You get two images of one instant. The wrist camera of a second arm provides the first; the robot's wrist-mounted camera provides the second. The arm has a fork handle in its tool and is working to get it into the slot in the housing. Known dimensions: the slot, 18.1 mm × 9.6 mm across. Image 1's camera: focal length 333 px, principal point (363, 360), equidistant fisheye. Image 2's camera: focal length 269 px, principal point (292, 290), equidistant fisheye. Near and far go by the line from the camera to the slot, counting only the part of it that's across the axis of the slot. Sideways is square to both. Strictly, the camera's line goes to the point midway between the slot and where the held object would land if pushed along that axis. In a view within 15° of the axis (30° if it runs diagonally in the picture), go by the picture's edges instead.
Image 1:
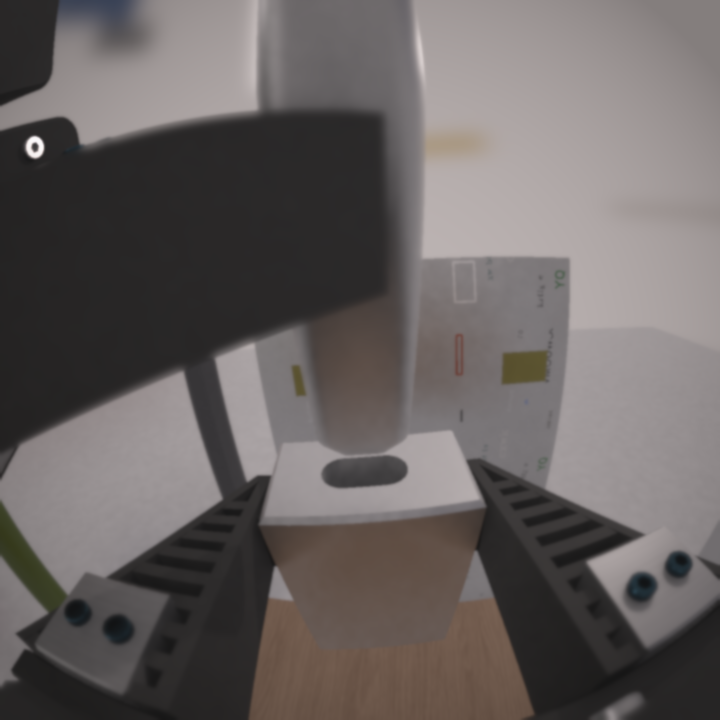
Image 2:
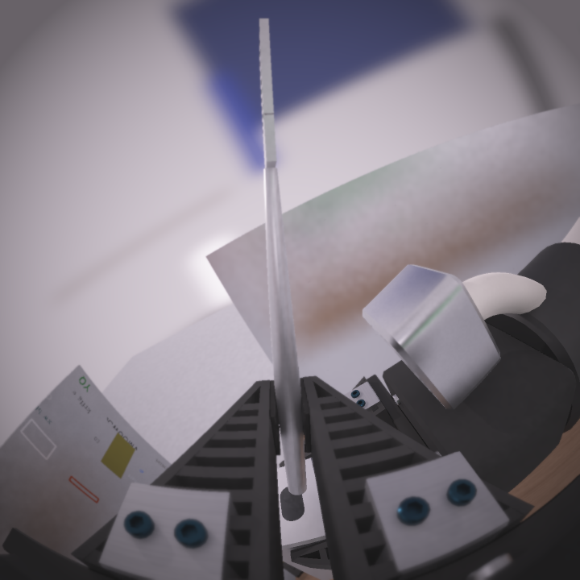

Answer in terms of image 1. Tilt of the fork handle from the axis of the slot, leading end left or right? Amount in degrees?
0°
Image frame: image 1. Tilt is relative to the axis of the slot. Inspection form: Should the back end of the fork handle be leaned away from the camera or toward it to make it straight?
The back end should be leaned 18° away from the camera.
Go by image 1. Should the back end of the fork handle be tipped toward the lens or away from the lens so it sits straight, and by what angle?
Away from the lens, 18°
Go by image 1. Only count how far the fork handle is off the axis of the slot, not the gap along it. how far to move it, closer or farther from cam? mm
farther, 6.7 mm
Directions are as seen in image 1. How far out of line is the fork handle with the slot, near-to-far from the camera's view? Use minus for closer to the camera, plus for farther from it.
-6.7 mm
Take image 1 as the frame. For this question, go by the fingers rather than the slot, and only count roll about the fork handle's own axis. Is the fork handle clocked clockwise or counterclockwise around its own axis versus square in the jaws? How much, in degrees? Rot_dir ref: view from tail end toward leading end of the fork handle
2° counterclockwise
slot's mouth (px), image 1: (364, 471)
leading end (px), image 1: (363, 445)
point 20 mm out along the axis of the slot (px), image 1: (357, 385)
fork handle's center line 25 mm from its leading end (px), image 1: (355, 321)
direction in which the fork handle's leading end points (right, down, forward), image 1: [0.04, 0.76, 0.65]
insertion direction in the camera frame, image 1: [0.06, 0.92, 0.38]
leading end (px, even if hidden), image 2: (296, 484)
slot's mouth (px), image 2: (291, 502)
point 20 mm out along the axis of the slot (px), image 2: (271, 479)
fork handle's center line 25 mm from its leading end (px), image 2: (292, 442)
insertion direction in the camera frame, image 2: [0.36, 0.89, 0.27]
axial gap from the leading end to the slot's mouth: 11.9 mm
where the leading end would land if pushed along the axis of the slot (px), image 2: (307, 497)
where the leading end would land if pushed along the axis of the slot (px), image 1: (367, 493)
